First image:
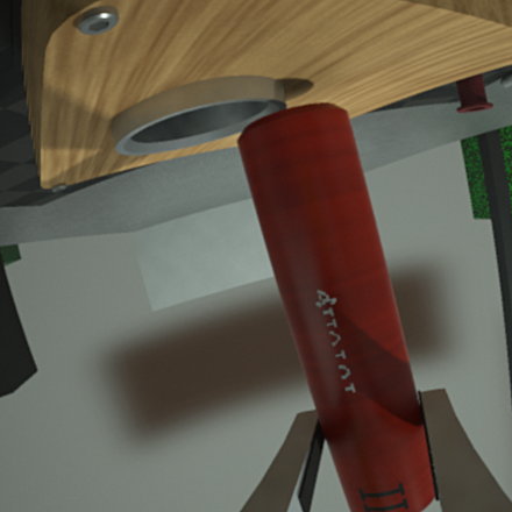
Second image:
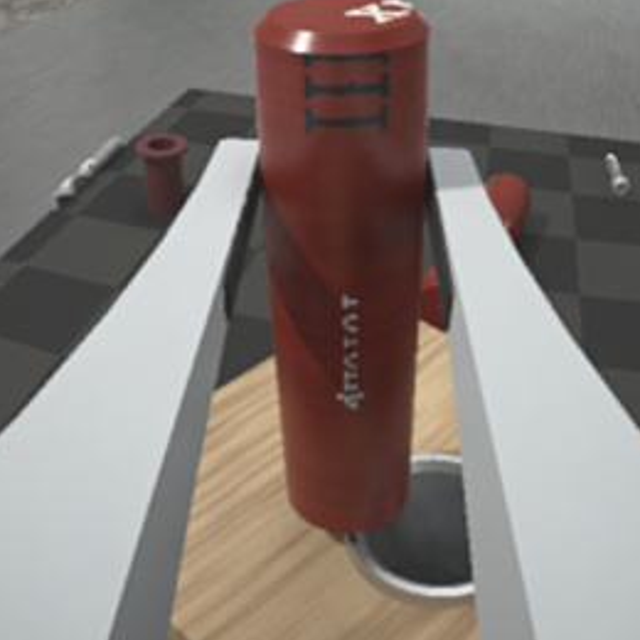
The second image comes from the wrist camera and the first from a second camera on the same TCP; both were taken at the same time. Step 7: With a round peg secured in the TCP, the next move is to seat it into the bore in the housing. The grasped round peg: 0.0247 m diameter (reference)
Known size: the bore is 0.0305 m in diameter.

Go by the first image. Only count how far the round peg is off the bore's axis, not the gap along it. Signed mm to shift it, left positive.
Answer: 19 mm

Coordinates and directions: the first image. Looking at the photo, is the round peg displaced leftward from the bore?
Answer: No

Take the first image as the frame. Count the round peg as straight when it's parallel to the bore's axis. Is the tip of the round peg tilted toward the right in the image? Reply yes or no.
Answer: no

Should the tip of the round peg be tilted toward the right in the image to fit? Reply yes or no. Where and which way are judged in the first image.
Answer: yes
